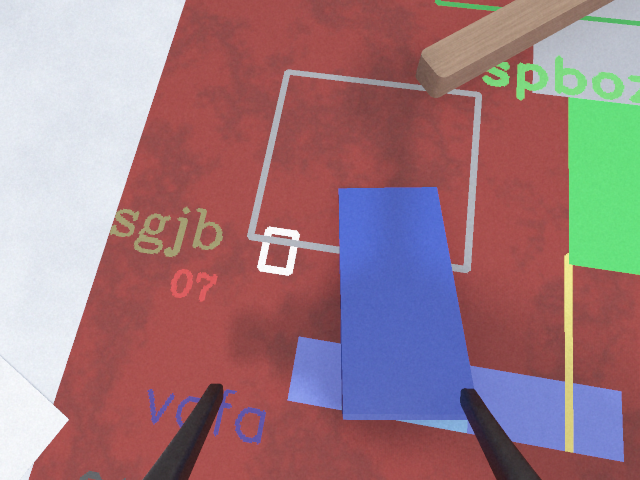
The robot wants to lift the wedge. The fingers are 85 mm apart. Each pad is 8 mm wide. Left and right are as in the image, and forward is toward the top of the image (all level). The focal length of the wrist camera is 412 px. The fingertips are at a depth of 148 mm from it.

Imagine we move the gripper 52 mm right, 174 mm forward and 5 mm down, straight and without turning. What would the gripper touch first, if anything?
Nothing

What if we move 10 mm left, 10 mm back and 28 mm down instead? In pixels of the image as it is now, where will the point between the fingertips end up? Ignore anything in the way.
[315, 415]

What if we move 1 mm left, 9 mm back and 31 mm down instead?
[338, 411]

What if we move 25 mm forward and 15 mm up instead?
[340, 319]

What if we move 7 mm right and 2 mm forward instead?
[361, 389]

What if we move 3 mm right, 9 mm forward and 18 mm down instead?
[346, 366]
